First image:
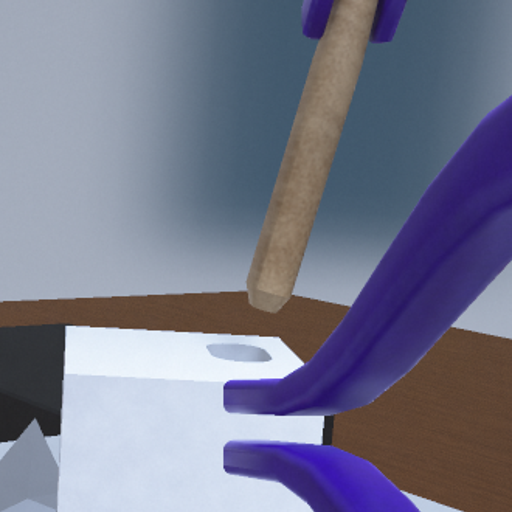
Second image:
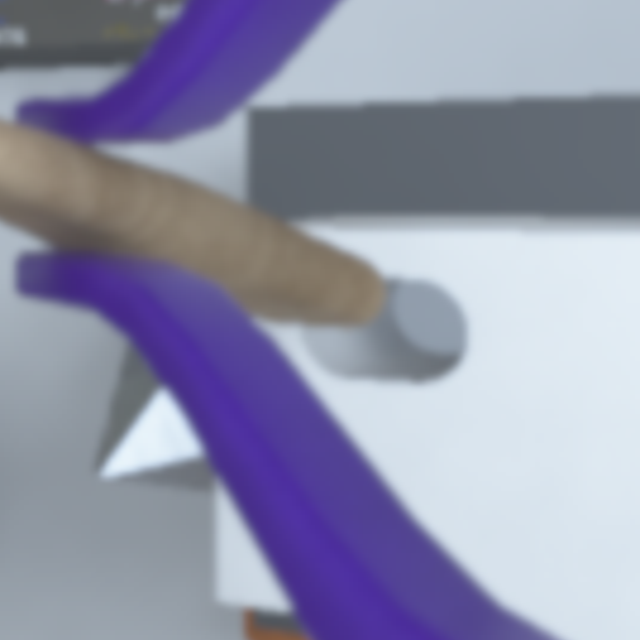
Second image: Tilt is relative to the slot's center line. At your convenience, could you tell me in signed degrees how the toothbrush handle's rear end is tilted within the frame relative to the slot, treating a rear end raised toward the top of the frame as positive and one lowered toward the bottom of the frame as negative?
+12°
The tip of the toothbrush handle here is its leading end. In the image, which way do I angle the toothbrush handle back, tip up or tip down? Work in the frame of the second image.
Tip up
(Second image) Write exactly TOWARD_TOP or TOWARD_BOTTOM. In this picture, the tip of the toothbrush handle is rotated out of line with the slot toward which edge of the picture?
TOWARD_BOTTOM
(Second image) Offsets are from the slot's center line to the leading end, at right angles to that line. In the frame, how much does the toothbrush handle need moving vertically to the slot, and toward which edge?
5.2 mm, toward the bottom edge
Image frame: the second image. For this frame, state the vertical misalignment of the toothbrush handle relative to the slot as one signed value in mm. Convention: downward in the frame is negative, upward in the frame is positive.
+5.2 mm
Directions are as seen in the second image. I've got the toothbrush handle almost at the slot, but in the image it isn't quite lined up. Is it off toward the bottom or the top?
top
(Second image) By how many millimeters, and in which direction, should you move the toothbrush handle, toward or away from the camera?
2.0 mm toward the camera
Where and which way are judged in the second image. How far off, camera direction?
2.0 mm too far from the camera.
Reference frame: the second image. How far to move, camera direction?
2.0 mm toward the camera.
